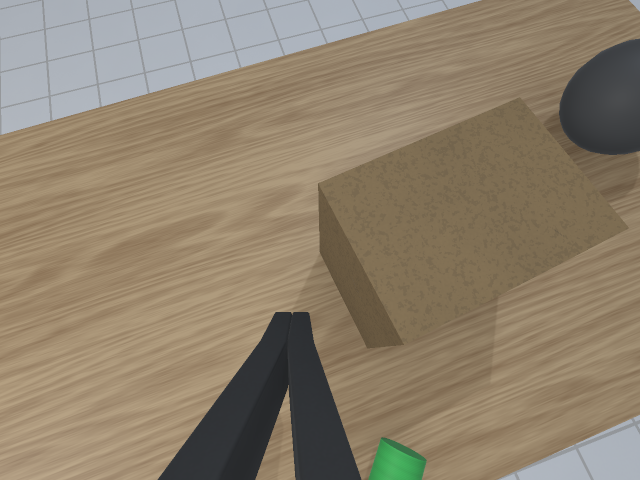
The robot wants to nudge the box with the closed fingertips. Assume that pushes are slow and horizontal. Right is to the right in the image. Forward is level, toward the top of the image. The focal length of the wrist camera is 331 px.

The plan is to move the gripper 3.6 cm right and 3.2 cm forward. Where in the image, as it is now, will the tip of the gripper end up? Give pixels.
(392, 242)

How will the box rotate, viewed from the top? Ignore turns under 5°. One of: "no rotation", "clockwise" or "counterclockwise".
clockwise

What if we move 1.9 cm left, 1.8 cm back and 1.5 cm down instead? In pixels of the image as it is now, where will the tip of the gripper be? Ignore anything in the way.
(243, 389)
